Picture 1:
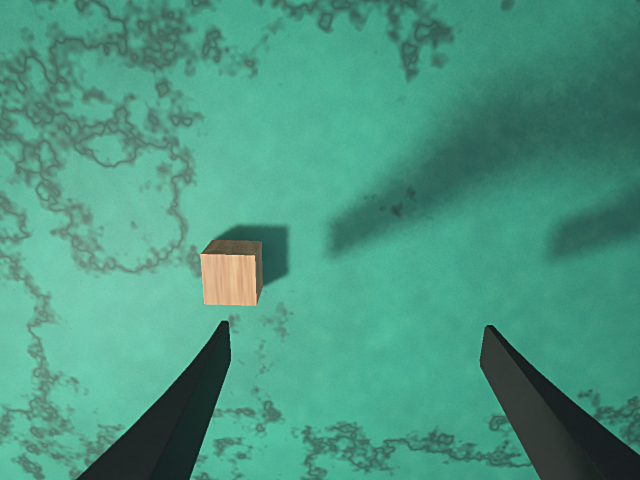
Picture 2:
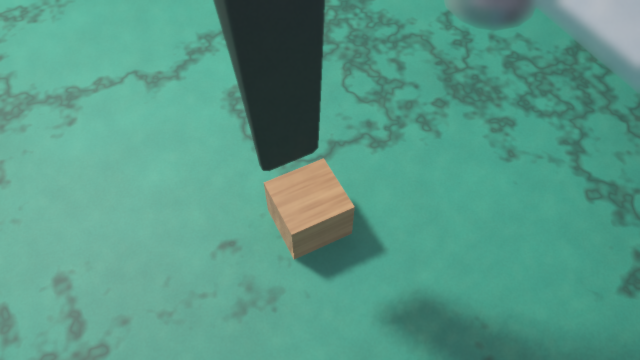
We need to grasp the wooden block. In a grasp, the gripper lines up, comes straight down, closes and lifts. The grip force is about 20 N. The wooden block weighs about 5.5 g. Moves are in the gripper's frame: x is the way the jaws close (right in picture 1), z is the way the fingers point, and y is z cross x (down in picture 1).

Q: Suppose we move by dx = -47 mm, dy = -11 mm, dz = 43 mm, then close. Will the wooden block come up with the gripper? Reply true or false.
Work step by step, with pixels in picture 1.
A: Open fingertips: (143, 263) and (342, 266)
Their height above the table: 7 mm
Way in: clear.
The fingers overlap it by 11 mm from their tips.
Width at the pads: 21 mm
Once gripped, the pads press on it head-on.
Weight: about 5.5 g
Center of mass: (233, 271), 2 mm horizontally from the middle of where it's gripped
The pads can hold that.
Answer: true

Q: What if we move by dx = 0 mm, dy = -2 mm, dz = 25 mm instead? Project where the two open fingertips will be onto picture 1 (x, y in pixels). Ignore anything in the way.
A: (243, 301) and (460, 304)

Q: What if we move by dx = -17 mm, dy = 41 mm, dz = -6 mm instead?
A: (187, 444) and (425, 449)

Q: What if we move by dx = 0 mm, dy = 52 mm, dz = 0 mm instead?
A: (238, 454) and (464, 459)

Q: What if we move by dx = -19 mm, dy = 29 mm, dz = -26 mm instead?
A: (155, 464) and (437, 470)

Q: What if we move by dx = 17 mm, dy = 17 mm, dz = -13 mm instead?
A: (274, 407) and (540, 412)

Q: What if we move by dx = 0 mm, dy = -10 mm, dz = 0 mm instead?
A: (228, 314) and (486, 318)

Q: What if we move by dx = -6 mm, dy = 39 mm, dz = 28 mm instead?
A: (235, 380) and (433, 384)

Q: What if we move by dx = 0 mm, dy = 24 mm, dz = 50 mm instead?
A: (256, 326) and (438, 329)
